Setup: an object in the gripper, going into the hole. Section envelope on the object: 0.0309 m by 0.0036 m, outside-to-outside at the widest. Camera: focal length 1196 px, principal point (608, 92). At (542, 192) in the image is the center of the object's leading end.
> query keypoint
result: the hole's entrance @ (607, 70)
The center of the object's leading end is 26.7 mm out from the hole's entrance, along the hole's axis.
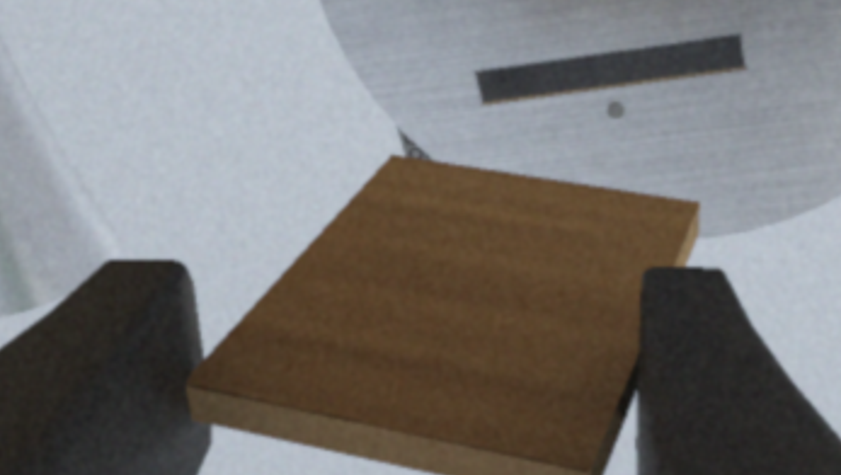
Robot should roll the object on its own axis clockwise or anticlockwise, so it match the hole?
anticlockwise
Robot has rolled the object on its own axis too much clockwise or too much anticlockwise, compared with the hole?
clockwise
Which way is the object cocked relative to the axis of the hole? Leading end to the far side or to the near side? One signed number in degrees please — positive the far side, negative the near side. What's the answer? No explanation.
-4
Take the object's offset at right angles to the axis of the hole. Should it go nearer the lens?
Yes
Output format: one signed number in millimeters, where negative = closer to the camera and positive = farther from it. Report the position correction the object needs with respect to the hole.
-2.3
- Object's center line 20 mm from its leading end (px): (463, 313)
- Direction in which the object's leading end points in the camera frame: [0.27, -0.42, 0.87]
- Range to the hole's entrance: 13.8 cm
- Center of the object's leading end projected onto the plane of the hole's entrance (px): (581, 81)
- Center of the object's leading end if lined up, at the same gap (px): (573, 180)
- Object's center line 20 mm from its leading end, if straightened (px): (499, 312)
